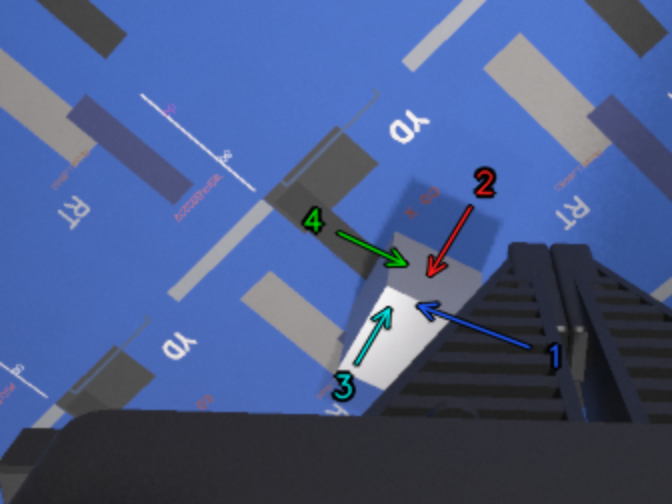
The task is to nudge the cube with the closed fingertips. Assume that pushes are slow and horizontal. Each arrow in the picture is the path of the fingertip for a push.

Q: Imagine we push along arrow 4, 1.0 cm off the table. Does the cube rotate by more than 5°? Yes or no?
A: Yes
